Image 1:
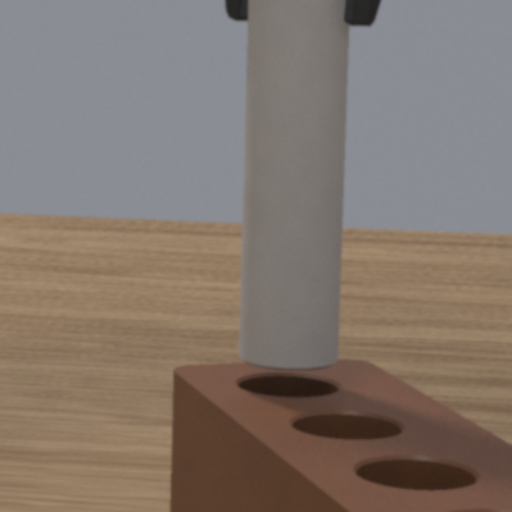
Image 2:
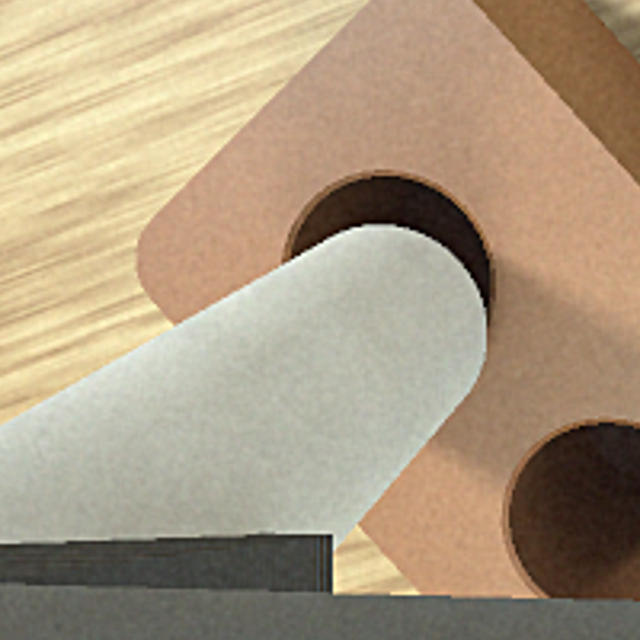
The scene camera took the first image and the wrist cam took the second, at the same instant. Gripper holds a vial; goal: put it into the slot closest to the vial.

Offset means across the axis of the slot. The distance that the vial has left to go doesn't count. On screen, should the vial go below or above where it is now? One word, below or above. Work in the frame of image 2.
above
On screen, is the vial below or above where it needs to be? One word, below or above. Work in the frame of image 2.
below
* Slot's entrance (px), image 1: [288, 384]
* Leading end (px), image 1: [288, 361]
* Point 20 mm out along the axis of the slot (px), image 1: [291, 298]
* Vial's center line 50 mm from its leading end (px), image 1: [294, 141]
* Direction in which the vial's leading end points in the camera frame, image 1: [-0.02, 0.99, 0.12]
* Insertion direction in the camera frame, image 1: [-0.02, 0.99, 0.12]
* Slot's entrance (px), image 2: [387, 280]
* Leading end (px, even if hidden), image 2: [386, 327]
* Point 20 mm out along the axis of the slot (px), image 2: [337, 317]
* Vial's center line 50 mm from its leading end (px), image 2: [230, 456]
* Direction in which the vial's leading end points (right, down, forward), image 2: [0.19, -0.22, 0.95]
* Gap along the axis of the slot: 6.4 mm
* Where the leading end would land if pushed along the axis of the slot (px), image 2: [400, 315]
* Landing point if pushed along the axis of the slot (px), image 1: [287, 388]
